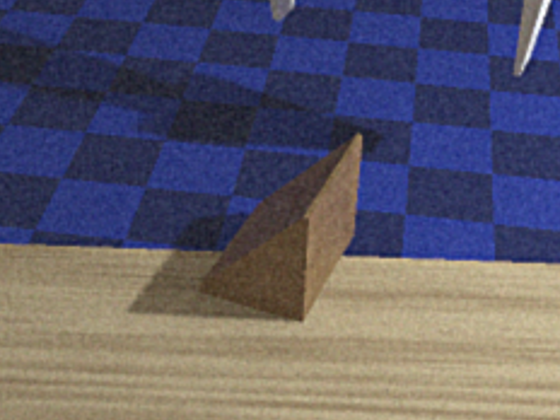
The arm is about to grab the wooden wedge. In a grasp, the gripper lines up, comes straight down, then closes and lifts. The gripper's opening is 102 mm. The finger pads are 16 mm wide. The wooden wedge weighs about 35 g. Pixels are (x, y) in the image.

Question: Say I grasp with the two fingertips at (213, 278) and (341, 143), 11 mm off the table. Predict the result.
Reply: It's held firmly, and lifts cleanly.
